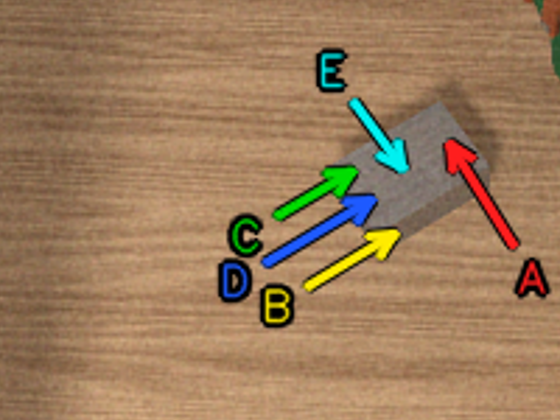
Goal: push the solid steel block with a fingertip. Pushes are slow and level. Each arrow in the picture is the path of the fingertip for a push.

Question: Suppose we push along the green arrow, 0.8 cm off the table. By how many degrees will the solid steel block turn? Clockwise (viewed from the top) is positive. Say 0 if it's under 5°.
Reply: 10

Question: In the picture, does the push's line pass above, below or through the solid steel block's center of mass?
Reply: Above it

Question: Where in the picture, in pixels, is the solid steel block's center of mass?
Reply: (410, 177)

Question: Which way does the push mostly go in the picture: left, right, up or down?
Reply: right
